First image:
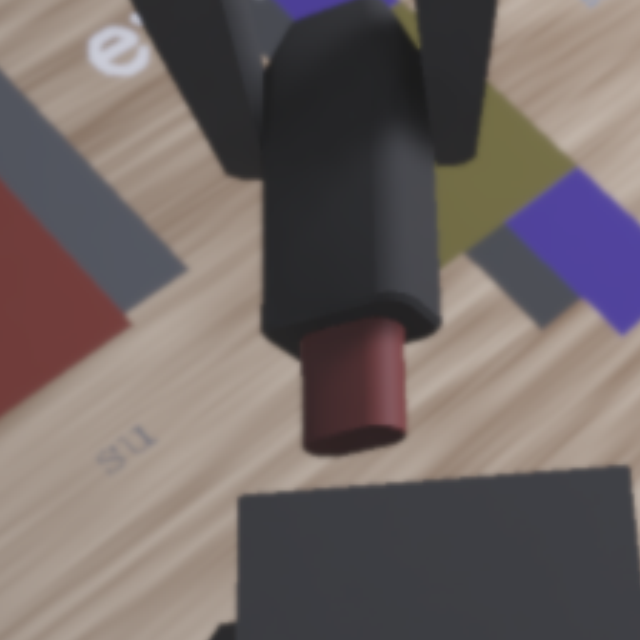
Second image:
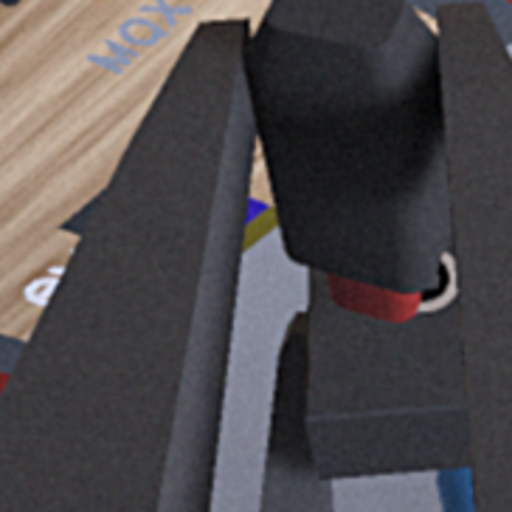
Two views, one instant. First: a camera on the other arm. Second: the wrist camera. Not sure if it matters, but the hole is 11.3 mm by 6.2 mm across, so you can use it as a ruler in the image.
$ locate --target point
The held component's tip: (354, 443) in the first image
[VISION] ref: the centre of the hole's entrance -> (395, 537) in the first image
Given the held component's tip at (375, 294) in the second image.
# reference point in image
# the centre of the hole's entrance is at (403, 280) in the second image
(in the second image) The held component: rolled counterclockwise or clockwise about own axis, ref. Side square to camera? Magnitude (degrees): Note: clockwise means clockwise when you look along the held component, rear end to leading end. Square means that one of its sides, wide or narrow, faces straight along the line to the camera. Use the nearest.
28° clockwise
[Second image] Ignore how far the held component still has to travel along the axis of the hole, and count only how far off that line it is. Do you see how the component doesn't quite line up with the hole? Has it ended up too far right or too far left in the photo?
It's ended up too far left.
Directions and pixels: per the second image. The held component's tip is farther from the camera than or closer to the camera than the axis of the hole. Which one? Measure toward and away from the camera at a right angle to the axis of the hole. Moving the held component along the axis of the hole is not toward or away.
closer
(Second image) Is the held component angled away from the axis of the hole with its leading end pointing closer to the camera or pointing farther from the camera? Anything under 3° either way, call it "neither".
neither
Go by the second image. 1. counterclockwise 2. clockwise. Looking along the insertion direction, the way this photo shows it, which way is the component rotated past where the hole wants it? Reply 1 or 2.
2
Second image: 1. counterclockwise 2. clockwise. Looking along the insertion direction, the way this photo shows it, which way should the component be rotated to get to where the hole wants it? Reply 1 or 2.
1
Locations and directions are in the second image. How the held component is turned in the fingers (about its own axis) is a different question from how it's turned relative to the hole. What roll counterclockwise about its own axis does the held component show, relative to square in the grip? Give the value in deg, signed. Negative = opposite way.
-22
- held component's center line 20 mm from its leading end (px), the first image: (350, 257)
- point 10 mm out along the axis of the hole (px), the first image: (392, 440)
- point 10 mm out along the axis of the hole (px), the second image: (398, 234)
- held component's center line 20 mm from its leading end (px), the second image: (361, 193)
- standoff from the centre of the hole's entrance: 7.7 mm
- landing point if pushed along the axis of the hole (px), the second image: (380, 328)
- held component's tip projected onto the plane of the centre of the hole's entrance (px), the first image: (356, 520)
